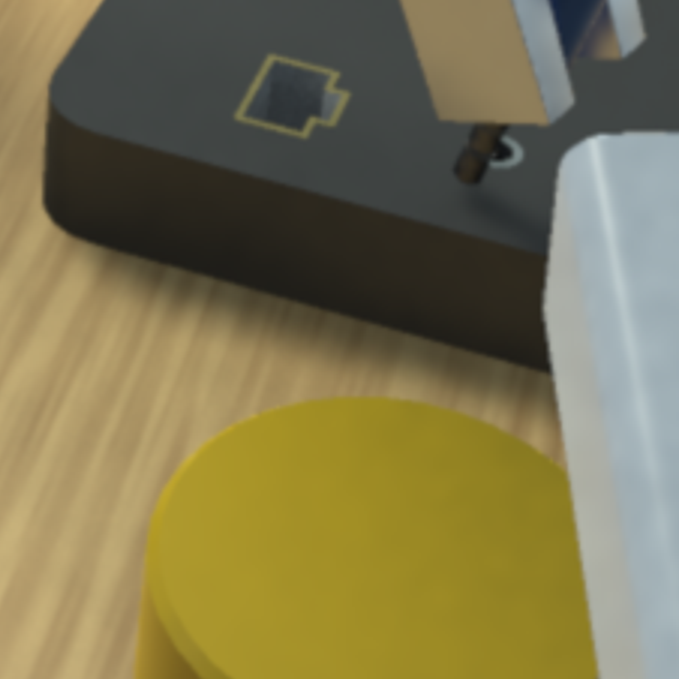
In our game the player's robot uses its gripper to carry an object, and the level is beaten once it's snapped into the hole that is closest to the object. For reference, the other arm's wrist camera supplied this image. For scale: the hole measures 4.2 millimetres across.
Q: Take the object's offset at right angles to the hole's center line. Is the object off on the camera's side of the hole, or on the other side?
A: the camera's side

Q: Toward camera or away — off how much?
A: 8.1 mm toward the camera.

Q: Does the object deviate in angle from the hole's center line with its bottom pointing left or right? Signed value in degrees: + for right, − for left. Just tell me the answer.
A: -13

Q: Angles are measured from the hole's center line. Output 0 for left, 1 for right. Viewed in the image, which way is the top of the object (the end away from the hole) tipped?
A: 1

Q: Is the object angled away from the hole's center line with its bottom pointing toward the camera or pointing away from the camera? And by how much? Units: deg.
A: 0 deg
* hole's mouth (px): (495, 150)
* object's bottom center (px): (465, 177)
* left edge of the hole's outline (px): (477, 147)
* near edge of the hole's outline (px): (493, 161)
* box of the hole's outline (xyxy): [477, 139, 514, 162]
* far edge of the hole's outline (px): (497, 140)
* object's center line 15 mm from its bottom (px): (516, 76)
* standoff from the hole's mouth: 1.8 mm
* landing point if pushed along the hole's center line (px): (463, 189)
